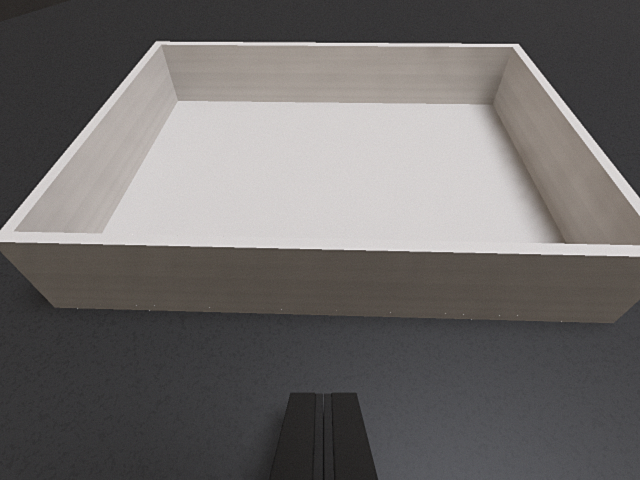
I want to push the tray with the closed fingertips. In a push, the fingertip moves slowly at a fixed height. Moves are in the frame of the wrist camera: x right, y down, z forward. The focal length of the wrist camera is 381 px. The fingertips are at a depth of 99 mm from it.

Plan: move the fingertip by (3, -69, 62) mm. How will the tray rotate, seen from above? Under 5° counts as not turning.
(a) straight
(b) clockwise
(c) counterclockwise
a

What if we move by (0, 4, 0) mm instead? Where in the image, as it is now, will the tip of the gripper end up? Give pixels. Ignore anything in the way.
(323, 432)

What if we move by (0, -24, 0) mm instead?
(323, 323)
